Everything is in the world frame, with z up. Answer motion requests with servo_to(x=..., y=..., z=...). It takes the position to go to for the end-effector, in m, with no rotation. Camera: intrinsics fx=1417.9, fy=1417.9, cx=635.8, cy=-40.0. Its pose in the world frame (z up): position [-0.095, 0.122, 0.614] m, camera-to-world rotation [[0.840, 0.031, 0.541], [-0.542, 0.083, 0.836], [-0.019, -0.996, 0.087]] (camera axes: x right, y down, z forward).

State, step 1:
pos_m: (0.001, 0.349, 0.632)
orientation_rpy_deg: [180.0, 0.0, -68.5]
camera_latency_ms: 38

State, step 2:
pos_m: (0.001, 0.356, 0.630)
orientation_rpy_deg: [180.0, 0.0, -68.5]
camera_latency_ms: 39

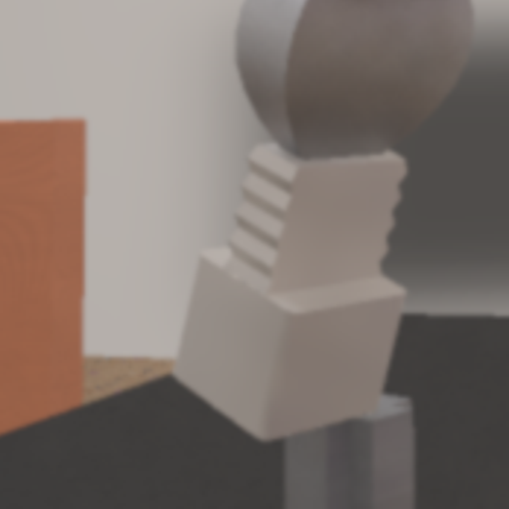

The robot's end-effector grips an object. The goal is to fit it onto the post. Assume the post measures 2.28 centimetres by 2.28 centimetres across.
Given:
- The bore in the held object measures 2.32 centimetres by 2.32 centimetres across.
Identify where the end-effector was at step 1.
(0.001, 0.349, 0.632)
